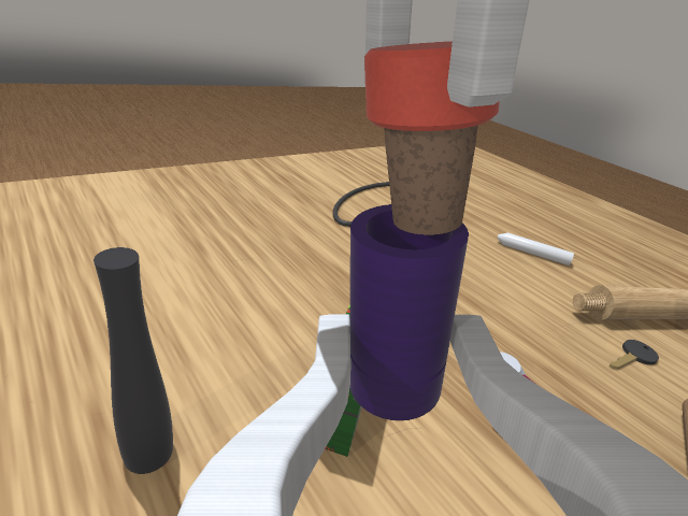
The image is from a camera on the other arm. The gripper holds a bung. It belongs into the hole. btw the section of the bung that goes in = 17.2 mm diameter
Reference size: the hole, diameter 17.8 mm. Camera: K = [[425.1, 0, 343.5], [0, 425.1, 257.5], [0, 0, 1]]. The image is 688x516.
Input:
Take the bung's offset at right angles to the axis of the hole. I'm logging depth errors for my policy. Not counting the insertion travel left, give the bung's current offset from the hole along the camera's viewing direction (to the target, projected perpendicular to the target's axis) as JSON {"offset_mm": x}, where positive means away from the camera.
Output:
{"offset_mm": 3}
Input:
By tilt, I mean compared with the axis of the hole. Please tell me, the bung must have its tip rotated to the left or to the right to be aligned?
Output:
To the left.
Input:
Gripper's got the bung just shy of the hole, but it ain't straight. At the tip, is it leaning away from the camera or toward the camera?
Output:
Toward
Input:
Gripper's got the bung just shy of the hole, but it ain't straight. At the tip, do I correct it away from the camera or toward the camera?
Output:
Away
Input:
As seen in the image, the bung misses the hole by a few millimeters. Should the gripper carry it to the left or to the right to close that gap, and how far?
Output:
To the left, 4 mm
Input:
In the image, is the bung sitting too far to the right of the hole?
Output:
Yes
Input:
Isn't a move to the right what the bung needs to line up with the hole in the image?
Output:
No
